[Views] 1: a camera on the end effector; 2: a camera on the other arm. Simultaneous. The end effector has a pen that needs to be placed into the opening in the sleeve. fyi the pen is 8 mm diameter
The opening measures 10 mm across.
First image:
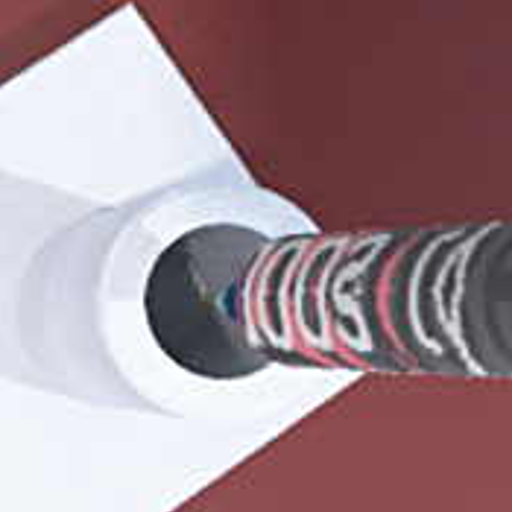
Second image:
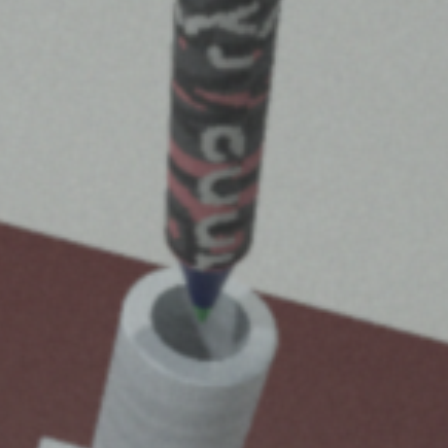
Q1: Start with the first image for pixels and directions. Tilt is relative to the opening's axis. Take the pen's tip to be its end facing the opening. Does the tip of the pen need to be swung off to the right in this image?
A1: Yes.

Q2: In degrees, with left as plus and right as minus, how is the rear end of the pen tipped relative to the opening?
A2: -11°
